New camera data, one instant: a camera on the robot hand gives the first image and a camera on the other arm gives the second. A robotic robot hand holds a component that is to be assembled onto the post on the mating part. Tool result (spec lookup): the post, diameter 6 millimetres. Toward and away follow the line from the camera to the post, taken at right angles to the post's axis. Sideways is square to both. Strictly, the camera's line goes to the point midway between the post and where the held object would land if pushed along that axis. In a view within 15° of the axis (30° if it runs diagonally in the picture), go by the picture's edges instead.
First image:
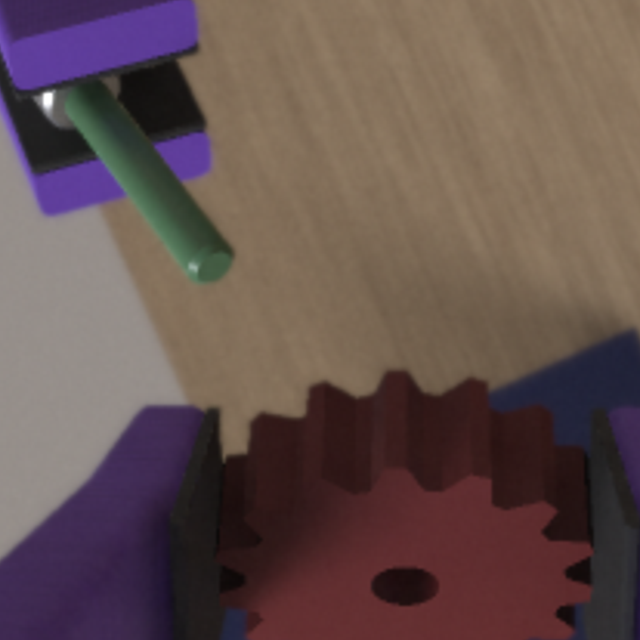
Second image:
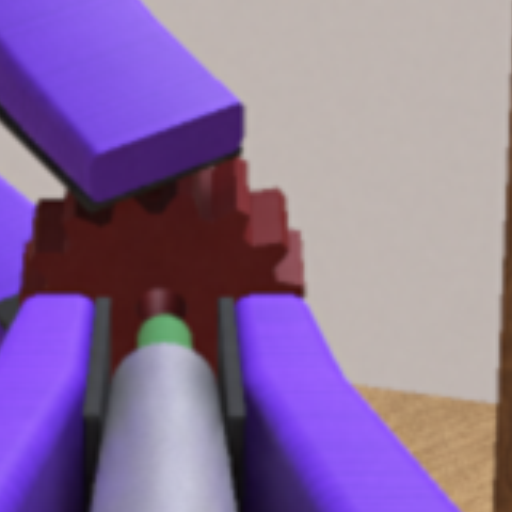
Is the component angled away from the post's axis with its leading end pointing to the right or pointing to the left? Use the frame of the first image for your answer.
Right
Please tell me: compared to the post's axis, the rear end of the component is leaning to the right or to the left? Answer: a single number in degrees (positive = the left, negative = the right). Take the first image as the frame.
29
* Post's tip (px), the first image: [214, 268]
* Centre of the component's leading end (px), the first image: [406, 491]
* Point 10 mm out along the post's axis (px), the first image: [257, 324]
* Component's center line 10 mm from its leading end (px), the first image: [405, 571]
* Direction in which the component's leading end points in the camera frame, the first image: [0.03, -0.81, 0.59]
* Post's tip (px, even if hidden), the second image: [164, 340]
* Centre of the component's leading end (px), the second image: [161, 308]
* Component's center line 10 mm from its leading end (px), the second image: [162, 261]
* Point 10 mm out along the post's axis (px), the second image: [164, 327]
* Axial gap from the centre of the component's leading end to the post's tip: 38.5 mm
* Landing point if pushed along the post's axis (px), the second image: [161, 356]
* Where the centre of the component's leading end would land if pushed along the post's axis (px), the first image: [228, 259]
